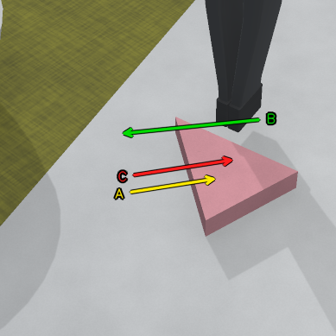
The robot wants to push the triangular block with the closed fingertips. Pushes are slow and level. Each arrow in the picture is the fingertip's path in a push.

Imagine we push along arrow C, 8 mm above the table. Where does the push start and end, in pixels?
From (134, 175) to (230, 160)

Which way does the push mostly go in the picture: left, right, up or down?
right

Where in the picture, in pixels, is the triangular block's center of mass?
(225, 176)

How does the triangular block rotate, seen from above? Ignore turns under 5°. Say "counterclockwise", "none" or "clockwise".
clockwise
